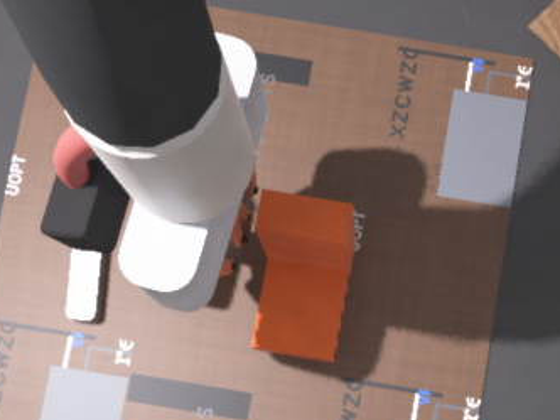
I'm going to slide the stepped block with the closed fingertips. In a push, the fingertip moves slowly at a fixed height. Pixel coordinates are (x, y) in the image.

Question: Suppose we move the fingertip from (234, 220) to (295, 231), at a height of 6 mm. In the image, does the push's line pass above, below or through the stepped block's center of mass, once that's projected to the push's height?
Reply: Above it

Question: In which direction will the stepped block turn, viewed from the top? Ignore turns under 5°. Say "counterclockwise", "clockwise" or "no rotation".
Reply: clockwise
